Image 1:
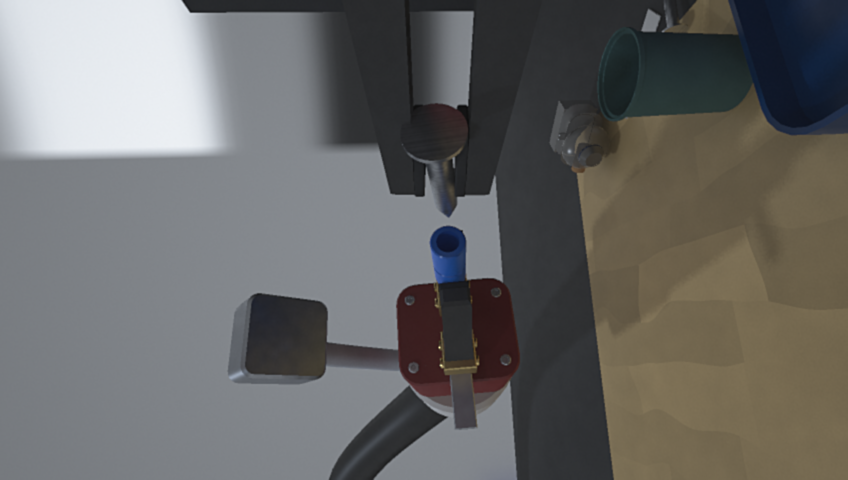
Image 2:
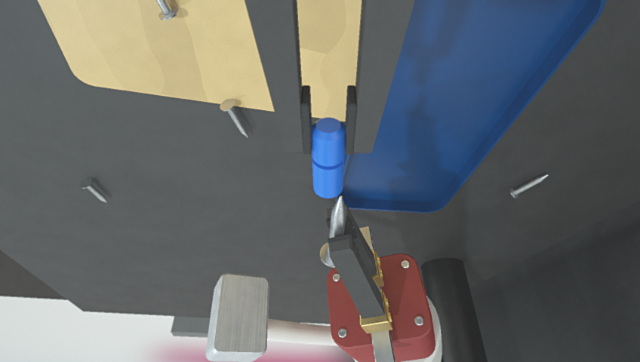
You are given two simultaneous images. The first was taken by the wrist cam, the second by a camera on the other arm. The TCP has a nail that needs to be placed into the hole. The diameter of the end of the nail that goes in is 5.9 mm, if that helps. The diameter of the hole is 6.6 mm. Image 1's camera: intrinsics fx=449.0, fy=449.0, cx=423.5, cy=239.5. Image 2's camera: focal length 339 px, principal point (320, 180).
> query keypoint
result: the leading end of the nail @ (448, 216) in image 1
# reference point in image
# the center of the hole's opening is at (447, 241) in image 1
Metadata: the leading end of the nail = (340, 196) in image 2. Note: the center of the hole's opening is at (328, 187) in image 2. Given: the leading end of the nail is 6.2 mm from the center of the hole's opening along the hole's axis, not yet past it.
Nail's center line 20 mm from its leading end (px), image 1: (442, 180)
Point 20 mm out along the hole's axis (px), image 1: (445, 207)
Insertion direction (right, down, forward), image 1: [0.08, 0.40, 0.91]
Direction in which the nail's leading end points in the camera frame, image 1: [0.12, 0.36, 0.93]
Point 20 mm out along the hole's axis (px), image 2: (327, 220)
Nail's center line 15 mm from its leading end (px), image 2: (338, 221)
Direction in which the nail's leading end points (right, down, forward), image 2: [0.03, -0.69, -0.72]
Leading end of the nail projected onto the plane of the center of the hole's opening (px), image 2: (341, 185)
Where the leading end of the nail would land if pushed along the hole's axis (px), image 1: (449, 226)
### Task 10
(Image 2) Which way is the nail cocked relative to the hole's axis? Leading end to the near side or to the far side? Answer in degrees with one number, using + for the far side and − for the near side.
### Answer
2.8
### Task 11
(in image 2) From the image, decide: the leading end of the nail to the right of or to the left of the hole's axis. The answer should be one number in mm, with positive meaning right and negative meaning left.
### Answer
4.7
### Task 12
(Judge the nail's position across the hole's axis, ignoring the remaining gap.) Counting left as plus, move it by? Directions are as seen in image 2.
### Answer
4.7 mm
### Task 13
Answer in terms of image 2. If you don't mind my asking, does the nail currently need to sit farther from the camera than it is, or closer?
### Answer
closer
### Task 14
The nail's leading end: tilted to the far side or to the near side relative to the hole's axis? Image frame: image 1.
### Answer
Far side
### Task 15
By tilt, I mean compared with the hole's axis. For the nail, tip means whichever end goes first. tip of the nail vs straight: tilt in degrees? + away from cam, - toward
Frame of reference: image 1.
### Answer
+2.7°
